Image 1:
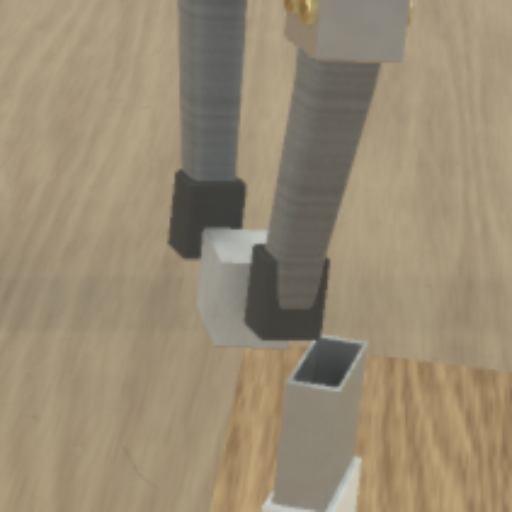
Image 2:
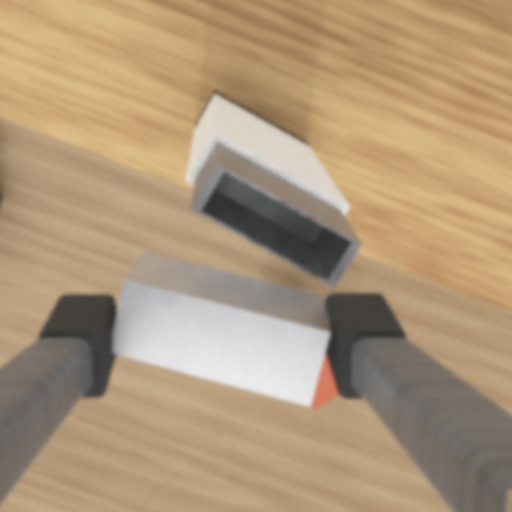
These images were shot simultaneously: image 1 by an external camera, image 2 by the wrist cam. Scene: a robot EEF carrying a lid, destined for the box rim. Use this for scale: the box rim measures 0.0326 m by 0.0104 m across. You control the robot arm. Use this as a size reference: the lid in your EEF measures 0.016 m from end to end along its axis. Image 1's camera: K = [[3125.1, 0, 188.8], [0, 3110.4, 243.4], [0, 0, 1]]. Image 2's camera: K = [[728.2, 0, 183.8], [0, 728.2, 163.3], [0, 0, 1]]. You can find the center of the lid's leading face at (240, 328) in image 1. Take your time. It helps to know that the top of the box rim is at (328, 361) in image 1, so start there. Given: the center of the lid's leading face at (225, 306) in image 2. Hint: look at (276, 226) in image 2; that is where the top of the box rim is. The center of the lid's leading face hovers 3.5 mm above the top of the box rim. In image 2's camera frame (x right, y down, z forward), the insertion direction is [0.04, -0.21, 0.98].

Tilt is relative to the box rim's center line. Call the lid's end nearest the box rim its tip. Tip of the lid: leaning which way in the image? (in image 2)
Right

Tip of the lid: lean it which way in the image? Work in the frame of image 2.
Left

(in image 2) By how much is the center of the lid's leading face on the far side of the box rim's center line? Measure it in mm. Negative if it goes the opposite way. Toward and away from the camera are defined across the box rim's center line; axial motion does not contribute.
13.7

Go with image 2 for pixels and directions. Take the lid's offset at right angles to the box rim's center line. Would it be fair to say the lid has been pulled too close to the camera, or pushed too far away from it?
pushed

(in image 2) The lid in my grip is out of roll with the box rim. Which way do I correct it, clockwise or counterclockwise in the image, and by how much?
Clockwise, by 17°.

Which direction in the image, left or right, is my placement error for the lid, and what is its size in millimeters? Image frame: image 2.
Left, 11.9 mm

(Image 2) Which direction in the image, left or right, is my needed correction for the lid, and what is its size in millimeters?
Right, 11.9 mm

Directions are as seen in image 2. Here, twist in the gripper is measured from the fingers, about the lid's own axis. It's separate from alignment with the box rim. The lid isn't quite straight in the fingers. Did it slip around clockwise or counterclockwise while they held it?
It slipped around clockwise, 13 degrees.

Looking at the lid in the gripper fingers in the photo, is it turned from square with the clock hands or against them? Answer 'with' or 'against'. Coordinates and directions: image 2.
with

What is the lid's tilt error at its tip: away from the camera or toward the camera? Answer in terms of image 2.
The tip is off by 2° away from the camera.

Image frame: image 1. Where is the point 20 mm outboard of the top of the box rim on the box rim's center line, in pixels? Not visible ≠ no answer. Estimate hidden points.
(340, 264)

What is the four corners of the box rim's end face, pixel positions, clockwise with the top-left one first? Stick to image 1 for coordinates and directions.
(317, 333), (368, 342), (339, 391), (286, 382)

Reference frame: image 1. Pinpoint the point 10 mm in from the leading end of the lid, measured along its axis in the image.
(245, 278)

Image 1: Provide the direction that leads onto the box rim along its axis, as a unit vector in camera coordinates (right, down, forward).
[-0.10, 0.95, 0.29]

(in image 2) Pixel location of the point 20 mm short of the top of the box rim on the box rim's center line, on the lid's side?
(286, 261)

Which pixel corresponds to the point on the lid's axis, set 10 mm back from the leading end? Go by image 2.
(220, 327)

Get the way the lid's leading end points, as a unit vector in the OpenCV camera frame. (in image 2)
[0.15, -0.19, 0.97]

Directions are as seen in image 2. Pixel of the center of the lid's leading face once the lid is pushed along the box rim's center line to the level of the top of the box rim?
(225, 299)

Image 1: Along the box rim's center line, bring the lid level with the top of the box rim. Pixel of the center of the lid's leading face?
(238, 344)

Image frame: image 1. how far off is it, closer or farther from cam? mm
farther, 3.9 mm

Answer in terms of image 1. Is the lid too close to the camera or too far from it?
Too far
